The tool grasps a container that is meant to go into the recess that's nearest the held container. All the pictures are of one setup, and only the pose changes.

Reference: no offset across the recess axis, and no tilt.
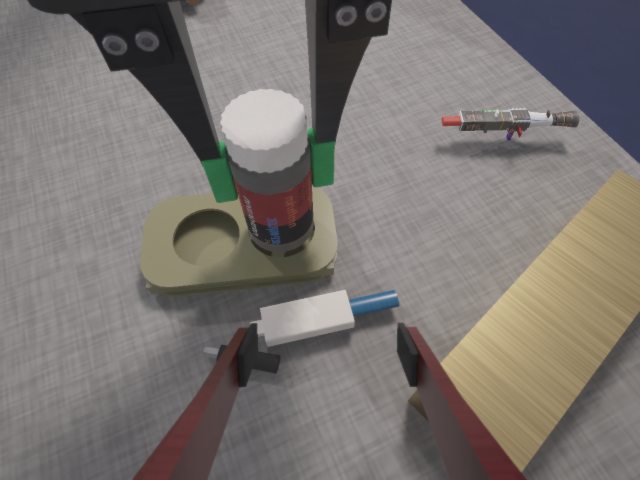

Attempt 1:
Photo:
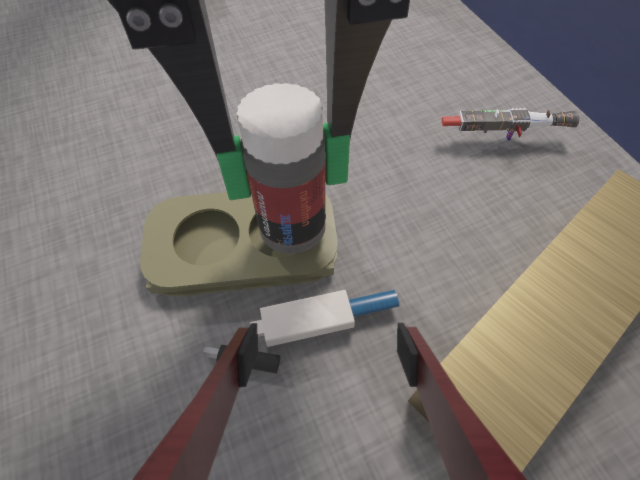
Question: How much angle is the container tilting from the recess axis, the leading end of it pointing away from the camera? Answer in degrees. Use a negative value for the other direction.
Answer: -4
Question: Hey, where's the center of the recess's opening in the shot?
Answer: (281, 228)
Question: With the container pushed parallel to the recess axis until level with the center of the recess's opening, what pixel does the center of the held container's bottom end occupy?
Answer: (293, 232)
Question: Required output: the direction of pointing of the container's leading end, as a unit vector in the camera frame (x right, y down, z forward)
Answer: [0.01, 0.58, 0.82]

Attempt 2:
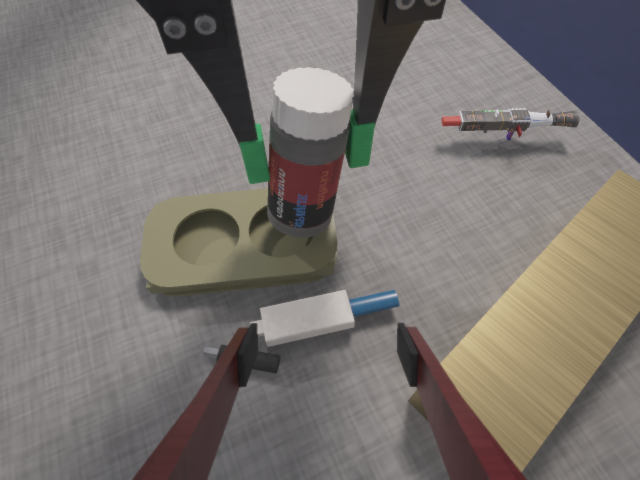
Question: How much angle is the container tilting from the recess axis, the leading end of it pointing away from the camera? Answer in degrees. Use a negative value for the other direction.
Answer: -7
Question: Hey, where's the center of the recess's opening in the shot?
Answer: (281, 228)
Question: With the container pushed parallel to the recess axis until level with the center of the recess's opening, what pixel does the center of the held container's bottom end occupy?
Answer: (299, 218)
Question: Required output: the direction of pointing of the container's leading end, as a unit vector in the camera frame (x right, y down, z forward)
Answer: [-0.11, 0.63, 0.77]

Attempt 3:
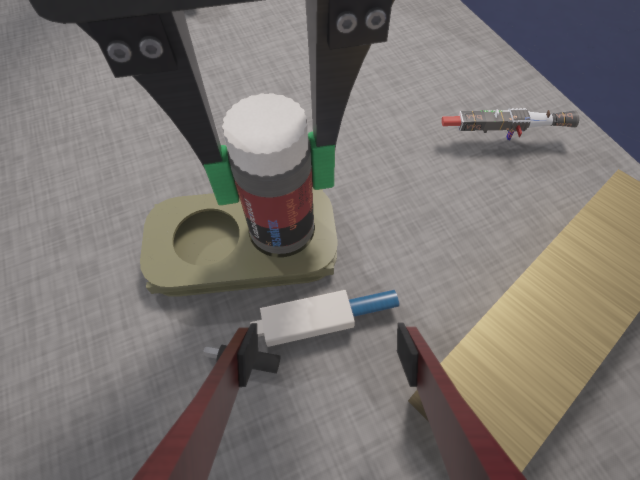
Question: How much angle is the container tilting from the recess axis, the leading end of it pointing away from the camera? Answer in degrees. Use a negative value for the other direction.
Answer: 0
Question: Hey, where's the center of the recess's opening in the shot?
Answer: (281, 228)
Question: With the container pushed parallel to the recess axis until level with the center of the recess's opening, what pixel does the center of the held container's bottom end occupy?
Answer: (282, 227)
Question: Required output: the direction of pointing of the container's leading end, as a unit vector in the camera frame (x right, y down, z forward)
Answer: [0.01, 0.51, 0.86]

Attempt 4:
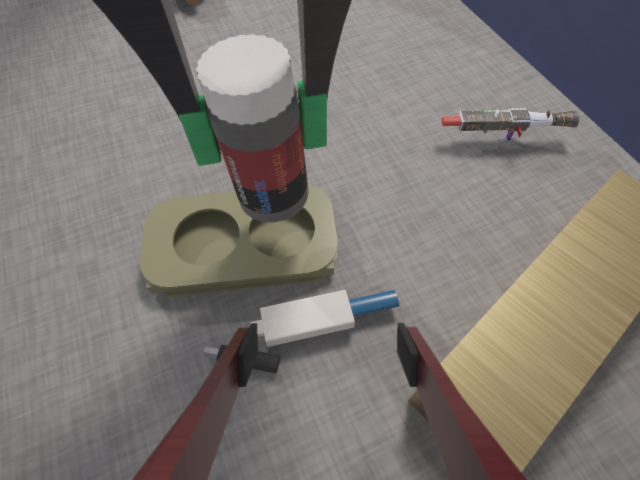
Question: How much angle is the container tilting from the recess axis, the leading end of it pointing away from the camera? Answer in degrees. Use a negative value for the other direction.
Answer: -1
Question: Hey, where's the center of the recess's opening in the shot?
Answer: (281, 228)
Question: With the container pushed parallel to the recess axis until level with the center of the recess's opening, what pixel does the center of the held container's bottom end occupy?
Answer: (278, 222)
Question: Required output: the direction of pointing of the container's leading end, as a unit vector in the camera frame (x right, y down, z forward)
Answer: [0.05, 0.52, 0.85]

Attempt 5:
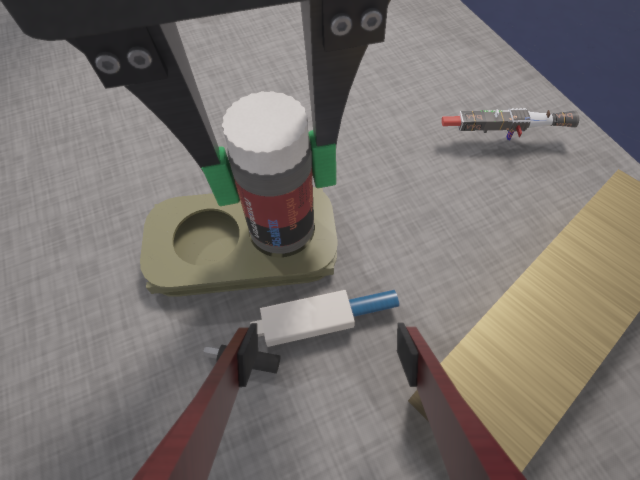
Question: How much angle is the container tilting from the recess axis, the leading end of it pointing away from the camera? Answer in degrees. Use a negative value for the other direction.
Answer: 0
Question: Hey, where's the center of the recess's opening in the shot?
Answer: (281, 228)
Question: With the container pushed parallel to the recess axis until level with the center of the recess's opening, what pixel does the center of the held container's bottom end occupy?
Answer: (282, 228)
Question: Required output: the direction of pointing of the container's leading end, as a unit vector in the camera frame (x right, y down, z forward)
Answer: [0.01, 0.52, 0.86]
